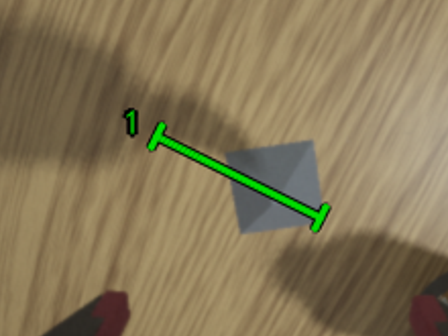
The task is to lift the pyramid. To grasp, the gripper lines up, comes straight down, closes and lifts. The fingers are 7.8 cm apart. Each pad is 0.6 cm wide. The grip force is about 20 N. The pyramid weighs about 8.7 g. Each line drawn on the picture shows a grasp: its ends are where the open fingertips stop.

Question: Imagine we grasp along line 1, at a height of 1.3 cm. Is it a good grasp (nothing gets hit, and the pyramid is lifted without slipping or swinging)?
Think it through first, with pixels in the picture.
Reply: Open fingertips: (156, 136) and (320, 217)
Way in: clear.
The fingers overlap it by 0.3 cm from their tips.
They meet a corner or a slope.
That's too steep for friction to hold.
Answer: No
